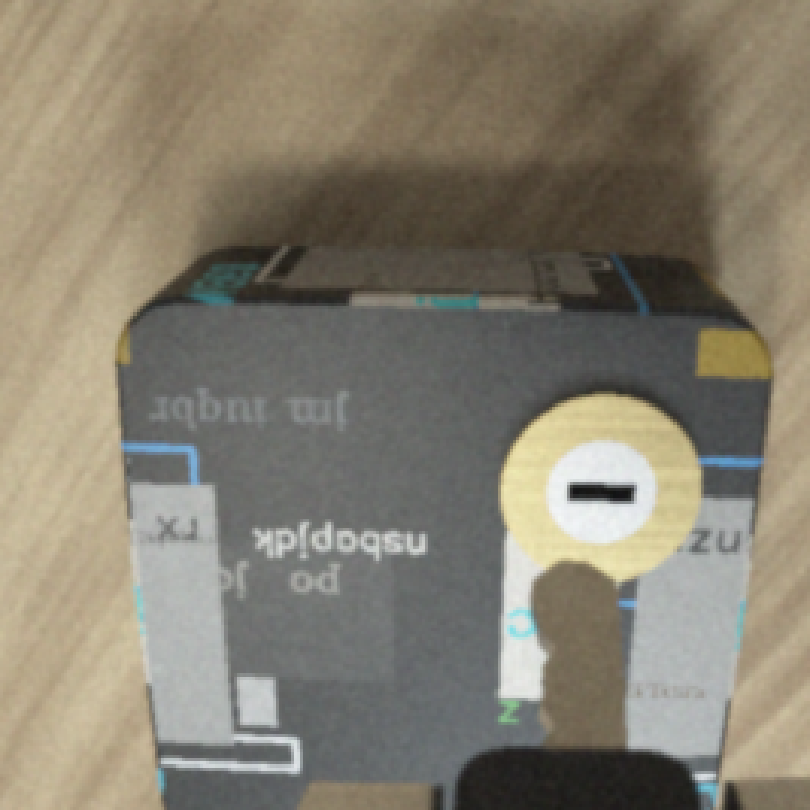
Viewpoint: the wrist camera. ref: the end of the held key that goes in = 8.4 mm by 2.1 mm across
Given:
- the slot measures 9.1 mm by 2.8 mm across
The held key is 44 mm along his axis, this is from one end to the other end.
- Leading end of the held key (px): [572, 568]
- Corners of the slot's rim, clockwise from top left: [568, 482], [636, 483], [635, 503], [566, 501]
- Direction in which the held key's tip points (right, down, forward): [0.05, -0.58, 0.81]
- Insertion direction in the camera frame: [0.00, -0.38, 0.93]
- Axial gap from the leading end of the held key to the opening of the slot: 40.4 mm
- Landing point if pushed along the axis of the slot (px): [548, 432]
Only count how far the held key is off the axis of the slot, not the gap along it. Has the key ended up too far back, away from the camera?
No
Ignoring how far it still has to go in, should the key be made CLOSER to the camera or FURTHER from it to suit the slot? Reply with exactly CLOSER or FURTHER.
FURTHER
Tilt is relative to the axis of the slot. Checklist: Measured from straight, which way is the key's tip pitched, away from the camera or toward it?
The tip is pitched 12° toward the camera.
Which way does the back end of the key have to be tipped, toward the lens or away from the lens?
Toward the lens
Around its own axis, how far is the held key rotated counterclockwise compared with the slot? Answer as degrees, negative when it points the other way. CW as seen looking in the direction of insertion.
2
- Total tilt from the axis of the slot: 14 degrees
